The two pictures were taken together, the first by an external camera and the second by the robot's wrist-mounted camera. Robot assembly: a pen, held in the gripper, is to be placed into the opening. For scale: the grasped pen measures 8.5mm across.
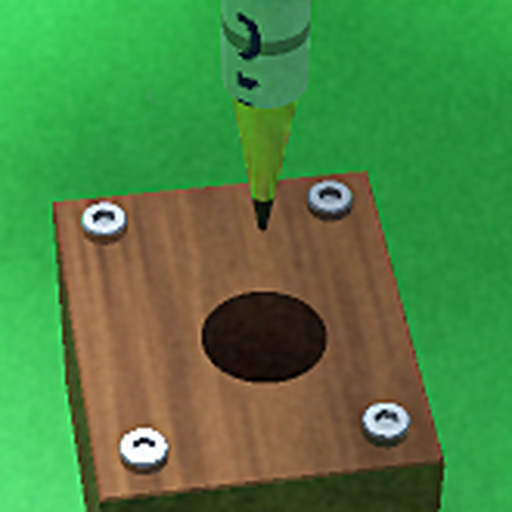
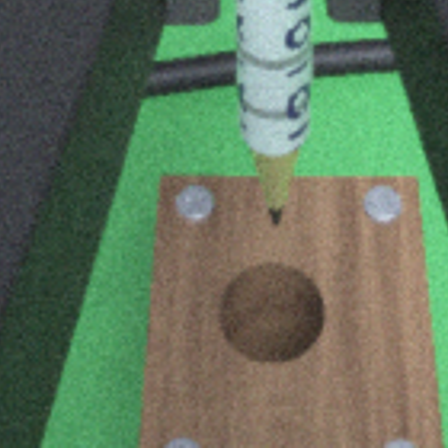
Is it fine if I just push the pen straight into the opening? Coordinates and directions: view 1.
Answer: Yes. It's lined up and straight, so push it straight in.
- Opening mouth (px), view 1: [264, 336]
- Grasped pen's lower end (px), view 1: [262, 228]
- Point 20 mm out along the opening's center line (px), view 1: [267, 202]
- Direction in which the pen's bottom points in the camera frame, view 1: [-0.02, 0.56, 0.83]
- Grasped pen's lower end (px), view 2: [276, 223]
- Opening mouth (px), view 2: [272, 311]
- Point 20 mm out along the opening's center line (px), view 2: [270, 222]
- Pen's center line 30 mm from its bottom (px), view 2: [274, 67]
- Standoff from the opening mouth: 17.7 mm
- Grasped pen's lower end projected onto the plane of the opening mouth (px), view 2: [277, 302]
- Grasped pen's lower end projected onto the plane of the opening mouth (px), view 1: [260, 346]
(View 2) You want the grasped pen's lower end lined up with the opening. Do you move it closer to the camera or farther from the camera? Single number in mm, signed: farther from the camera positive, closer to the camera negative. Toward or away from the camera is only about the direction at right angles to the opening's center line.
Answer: -1.4
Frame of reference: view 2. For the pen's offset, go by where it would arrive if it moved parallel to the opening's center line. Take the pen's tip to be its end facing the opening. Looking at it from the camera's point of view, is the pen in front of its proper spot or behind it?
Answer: behind
